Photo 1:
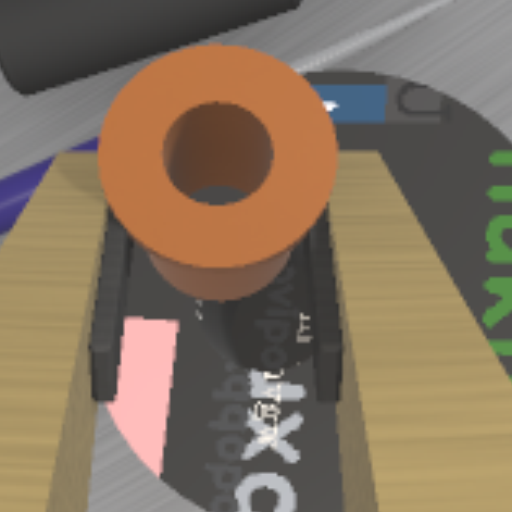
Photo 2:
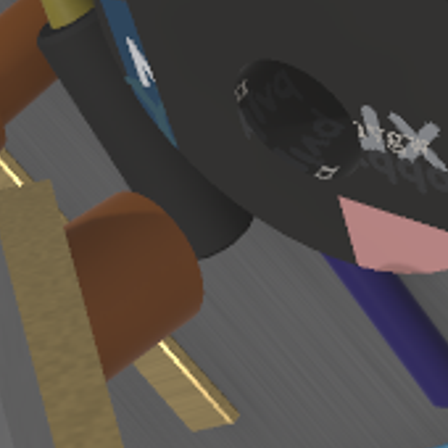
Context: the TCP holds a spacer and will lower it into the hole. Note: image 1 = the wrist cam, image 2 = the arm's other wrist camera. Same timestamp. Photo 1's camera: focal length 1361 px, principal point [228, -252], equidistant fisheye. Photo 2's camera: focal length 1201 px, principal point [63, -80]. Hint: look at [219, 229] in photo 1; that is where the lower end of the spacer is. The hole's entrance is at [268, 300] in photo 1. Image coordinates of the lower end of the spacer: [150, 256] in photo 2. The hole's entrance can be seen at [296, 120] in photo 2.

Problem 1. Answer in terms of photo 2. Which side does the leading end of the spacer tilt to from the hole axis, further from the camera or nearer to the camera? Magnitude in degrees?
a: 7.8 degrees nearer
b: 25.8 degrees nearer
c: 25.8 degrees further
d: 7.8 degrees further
d
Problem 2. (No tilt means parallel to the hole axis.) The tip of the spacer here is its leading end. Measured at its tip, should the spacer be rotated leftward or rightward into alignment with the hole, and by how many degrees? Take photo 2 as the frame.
Leftward, 10.3°
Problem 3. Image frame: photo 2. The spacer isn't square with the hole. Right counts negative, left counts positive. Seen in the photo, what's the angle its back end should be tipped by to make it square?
-10.3°
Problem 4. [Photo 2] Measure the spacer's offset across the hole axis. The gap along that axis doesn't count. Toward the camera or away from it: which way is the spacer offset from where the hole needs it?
Away
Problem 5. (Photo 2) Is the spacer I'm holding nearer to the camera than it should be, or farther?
It's farther than it should be.
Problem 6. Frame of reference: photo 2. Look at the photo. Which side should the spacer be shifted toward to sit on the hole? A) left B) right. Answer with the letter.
B
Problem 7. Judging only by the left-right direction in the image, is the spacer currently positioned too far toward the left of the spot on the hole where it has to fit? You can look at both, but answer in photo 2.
Yes
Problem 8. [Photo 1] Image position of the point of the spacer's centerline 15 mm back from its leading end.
[218, 184]
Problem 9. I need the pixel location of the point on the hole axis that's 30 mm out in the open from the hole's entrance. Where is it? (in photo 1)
[208, 240]
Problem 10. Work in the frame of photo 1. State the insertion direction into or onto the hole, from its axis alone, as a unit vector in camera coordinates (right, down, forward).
[0.22, 0.56, 0.80]
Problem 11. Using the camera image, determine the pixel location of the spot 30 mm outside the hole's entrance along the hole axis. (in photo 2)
[136, 293]
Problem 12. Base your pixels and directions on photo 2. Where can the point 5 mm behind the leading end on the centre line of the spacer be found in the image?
[117, 279]
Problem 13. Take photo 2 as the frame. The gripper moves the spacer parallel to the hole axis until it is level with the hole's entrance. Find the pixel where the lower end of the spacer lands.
[280, 117]
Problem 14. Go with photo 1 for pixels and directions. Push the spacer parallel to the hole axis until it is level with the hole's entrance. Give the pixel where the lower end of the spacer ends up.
[267, 280]
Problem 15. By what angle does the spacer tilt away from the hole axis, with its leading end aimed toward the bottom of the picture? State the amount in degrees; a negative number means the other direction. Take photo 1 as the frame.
1.1
